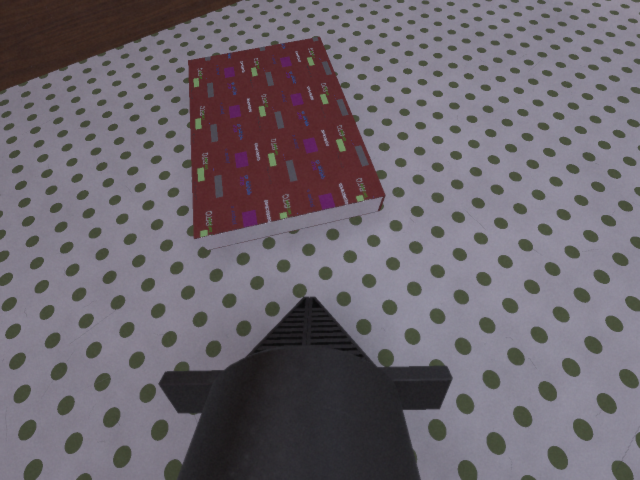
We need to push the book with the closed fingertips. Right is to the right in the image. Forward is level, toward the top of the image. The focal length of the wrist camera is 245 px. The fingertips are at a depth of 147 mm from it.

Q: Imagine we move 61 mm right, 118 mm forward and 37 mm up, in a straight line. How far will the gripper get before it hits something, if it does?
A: All the way
